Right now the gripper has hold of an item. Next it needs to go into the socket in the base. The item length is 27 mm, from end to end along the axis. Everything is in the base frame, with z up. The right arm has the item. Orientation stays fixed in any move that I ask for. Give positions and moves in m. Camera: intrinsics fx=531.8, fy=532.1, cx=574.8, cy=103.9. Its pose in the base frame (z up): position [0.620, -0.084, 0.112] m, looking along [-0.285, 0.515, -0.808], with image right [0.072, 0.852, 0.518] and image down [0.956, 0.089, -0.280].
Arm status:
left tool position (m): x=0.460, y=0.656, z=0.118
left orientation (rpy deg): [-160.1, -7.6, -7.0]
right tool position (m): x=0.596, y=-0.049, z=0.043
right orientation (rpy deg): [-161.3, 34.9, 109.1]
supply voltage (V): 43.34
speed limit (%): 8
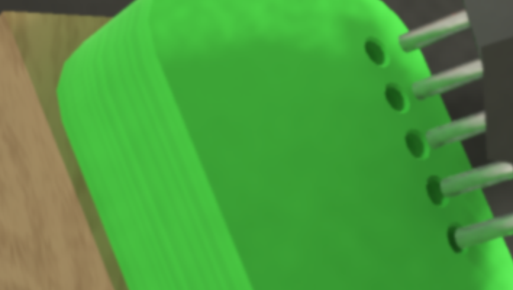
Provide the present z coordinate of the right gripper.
0.043 m
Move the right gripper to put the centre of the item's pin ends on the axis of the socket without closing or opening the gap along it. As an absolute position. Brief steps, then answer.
Now at x=0.596, y=-0.049, z=0.043
Move by x=0.000, y=-0.001, z=0.001
x: 0.596 + 0.000 = 0.596
y: -0.049 - 0.001 = -0.050
z: 0.043 + 0.001 = 0.044
Answer: x=0.596, y=-0.050, z=0.044
